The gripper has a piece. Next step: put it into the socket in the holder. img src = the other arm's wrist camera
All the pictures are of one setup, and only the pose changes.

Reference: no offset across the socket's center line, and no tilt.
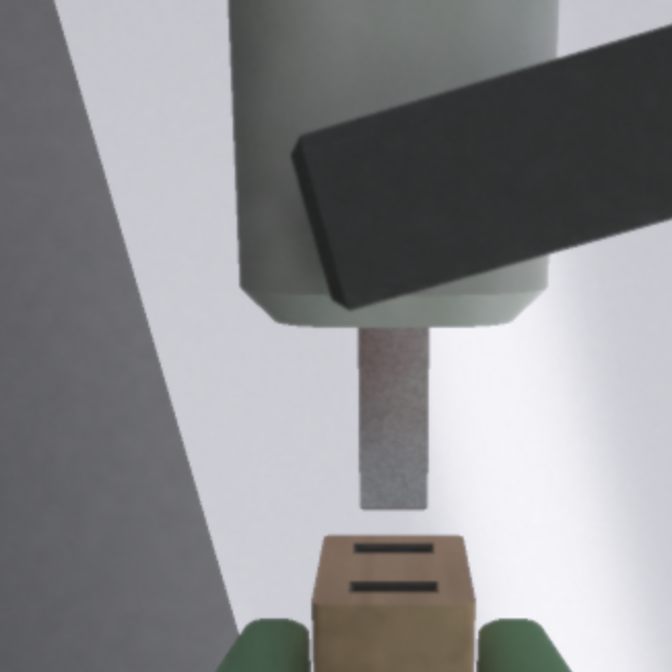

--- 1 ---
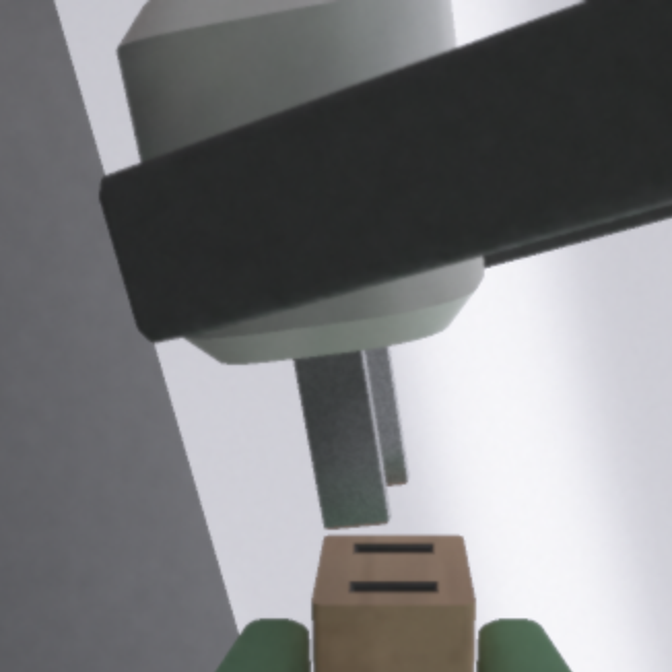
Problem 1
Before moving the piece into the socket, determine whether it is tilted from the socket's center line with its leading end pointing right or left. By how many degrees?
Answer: 8.7 deg right
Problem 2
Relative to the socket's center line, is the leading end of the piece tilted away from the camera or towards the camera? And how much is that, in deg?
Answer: 2.2 deg away
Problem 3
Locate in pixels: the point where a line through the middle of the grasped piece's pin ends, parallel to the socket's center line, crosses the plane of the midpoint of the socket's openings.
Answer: (369, 562)

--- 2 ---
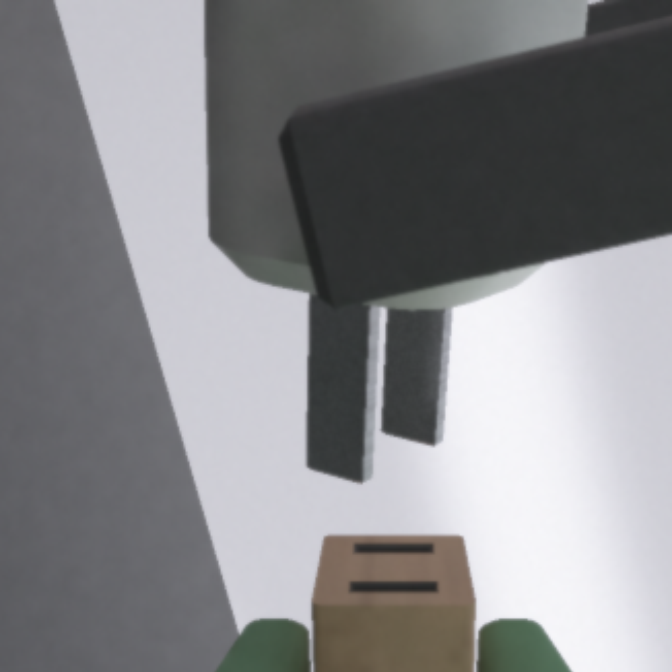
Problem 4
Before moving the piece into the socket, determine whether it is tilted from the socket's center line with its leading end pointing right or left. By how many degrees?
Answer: 2.9 deg left
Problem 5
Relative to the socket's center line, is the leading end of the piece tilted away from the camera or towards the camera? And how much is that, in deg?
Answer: 7.9 deg away
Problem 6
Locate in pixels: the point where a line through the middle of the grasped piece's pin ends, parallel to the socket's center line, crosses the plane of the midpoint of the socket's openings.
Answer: (377, 574)

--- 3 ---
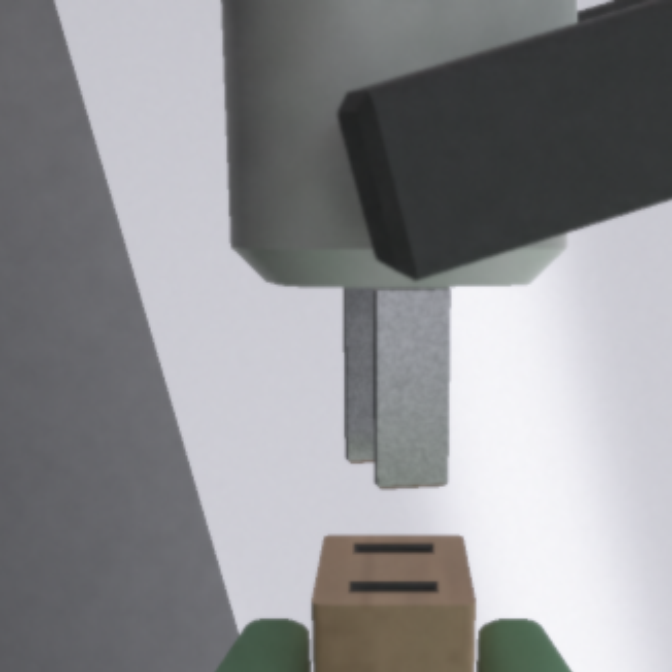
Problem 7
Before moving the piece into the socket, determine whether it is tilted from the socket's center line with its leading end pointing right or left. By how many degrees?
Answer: 0.0 deg
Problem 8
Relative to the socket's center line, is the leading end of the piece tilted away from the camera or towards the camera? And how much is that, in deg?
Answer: 2.3 deg towards
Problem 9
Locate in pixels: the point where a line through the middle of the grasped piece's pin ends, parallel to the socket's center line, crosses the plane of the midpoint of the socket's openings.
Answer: (394, 587)
